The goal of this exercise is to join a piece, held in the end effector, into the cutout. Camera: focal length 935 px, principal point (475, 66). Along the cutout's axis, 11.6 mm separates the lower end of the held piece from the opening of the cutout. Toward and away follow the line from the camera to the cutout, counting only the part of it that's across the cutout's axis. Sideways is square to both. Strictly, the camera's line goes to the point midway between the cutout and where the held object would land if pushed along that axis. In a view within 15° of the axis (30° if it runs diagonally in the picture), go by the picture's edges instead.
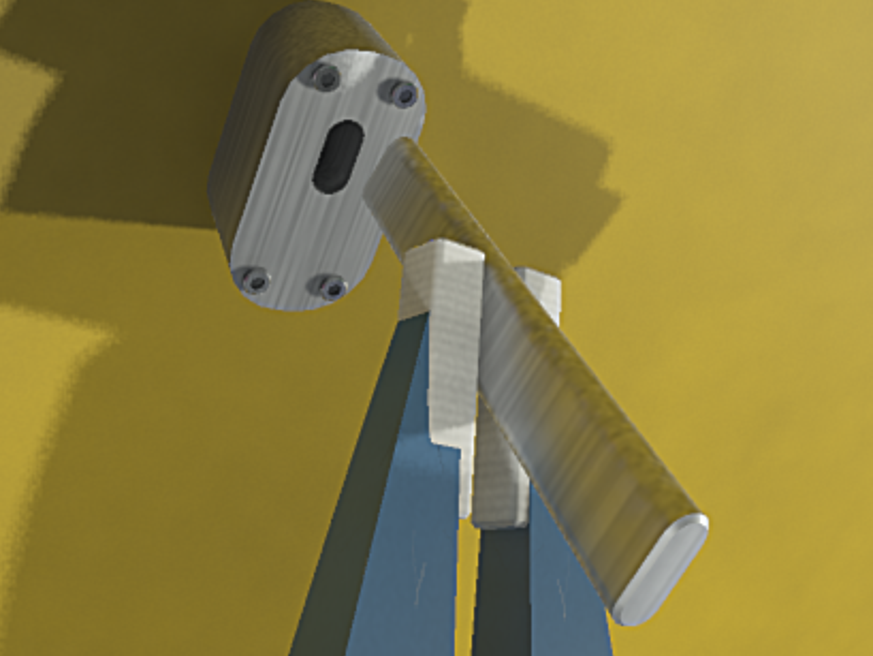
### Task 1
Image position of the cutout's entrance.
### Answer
(338, 157)

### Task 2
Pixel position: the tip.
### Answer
(389, 170)

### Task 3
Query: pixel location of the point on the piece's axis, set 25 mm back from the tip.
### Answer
(451, 261)

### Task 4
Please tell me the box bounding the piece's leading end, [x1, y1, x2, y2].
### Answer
[365, 138, 413, 202]

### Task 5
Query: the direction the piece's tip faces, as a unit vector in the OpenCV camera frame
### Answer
[-0.39, -0.37, 0.84]

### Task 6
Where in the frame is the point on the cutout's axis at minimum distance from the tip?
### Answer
(359, 192)

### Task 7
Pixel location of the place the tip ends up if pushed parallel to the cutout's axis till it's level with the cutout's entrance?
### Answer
(366, 137)

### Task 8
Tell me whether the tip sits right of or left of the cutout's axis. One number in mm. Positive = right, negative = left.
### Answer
+5.5

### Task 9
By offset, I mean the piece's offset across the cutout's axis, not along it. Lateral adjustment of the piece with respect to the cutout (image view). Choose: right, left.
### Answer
Left

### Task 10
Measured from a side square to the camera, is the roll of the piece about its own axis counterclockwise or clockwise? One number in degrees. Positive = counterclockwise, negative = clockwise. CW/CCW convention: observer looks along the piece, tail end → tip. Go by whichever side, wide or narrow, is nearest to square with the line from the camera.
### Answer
+30

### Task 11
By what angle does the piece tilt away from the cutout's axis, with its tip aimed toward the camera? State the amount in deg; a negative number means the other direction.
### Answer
0

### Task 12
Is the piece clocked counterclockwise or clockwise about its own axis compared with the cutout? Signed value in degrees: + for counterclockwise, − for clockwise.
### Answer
-11

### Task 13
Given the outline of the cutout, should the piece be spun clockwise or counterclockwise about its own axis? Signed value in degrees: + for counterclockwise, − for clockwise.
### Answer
+11
